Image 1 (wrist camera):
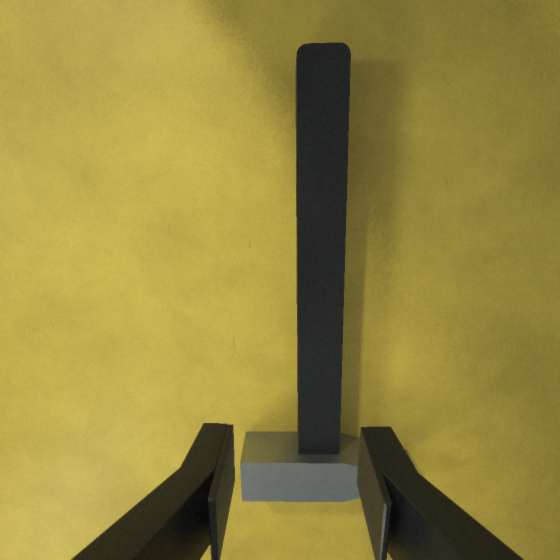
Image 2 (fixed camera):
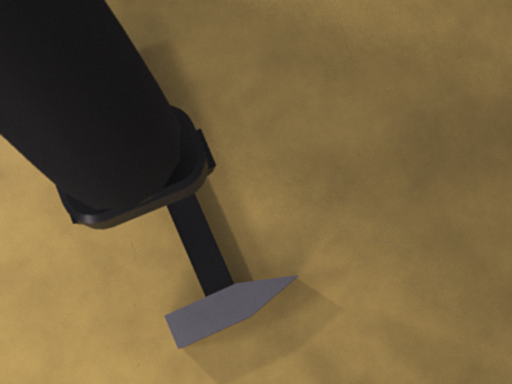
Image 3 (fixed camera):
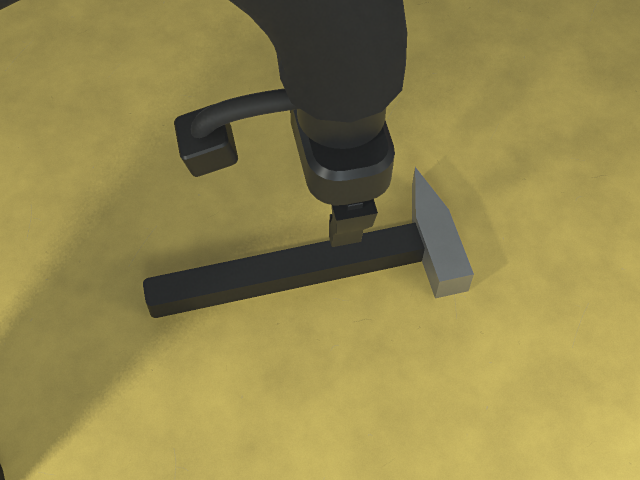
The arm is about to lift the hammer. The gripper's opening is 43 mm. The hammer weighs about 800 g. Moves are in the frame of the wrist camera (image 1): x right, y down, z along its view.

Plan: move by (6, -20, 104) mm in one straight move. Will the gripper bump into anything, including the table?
Yes.

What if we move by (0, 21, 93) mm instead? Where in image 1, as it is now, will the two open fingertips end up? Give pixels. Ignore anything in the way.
(254, 411) and (323, 412)

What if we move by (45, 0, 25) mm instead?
(348, 422) and (451, 424)

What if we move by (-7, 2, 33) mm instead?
(228, 418) and (325, 420)

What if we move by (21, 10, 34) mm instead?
(291, 435) and (387, 437)
